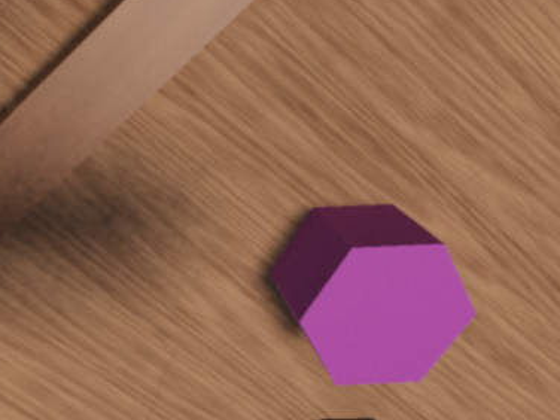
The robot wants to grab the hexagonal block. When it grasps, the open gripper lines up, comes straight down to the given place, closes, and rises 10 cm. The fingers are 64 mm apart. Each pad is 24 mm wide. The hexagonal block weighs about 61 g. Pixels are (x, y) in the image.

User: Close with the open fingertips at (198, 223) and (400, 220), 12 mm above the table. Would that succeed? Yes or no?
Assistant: No
